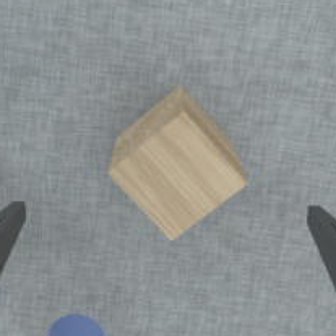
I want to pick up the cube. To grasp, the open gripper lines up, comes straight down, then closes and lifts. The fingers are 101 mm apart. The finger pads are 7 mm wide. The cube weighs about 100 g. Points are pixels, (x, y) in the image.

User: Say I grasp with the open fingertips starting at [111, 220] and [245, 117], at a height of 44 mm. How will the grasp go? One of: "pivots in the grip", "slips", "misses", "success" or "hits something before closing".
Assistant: success
